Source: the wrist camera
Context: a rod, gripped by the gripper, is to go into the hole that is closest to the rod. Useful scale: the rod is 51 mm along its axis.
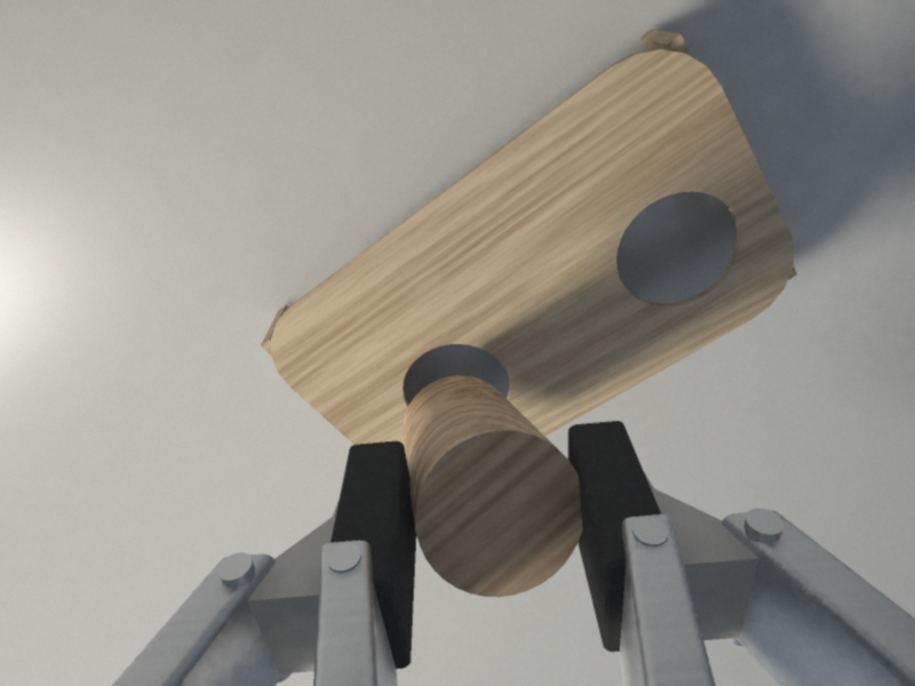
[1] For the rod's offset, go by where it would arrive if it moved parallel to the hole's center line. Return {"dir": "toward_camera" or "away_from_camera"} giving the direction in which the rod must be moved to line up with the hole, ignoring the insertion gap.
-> {"dir": "toward_camera"}
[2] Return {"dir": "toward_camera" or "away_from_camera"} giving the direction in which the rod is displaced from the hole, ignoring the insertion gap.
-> {"dir": "away_from_camera"}
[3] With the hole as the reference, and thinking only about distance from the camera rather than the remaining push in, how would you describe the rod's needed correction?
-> Closer to the camera
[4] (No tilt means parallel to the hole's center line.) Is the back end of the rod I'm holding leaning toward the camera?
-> Yes.
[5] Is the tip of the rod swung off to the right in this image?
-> No.
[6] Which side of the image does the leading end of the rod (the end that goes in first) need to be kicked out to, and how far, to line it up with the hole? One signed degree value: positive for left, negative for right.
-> -7.2°
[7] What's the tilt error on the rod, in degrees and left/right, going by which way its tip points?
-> 7.2° left
